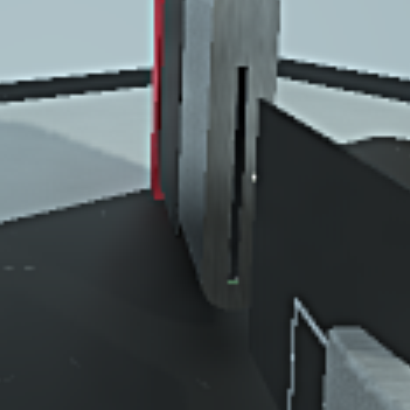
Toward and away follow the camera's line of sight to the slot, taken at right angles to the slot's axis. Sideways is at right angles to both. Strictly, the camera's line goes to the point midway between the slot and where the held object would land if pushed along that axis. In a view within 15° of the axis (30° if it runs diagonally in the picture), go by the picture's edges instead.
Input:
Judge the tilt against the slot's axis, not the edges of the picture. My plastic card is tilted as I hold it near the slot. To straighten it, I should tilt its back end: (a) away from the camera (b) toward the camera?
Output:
a
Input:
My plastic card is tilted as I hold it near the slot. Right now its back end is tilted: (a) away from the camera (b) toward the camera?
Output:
b
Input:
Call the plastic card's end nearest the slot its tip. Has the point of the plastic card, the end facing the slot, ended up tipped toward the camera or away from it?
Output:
Away from it
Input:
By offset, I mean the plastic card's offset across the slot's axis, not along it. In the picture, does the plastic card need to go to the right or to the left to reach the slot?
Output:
It needs to go to the right.
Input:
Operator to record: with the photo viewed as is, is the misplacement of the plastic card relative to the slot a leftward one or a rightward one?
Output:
Leftward
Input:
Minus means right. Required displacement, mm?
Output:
-2 mm
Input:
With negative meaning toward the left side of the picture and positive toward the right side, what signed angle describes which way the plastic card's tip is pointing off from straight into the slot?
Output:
-3°
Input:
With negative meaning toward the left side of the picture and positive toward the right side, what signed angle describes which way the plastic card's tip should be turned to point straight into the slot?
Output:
+3°
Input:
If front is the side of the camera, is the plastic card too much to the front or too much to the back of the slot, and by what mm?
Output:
Too much to the front, 2 mm.
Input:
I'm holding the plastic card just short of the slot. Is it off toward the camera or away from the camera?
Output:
It's off toward the camera.
